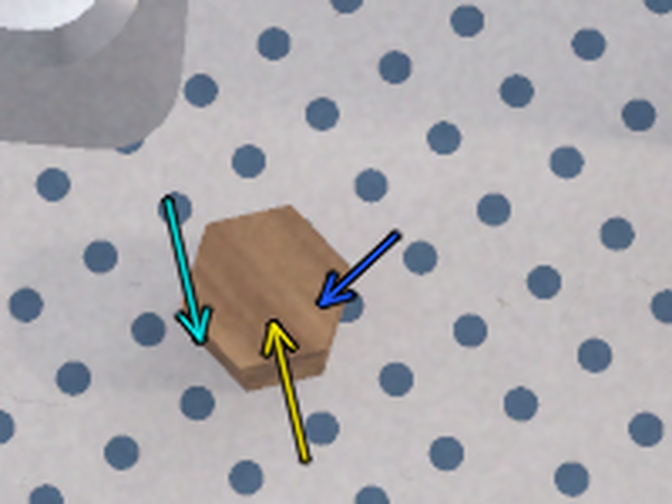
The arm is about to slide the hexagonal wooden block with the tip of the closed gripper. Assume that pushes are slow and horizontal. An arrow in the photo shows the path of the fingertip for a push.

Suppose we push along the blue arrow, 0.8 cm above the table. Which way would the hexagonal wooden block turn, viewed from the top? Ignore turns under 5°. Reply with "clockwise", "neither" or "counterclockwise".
clockwise
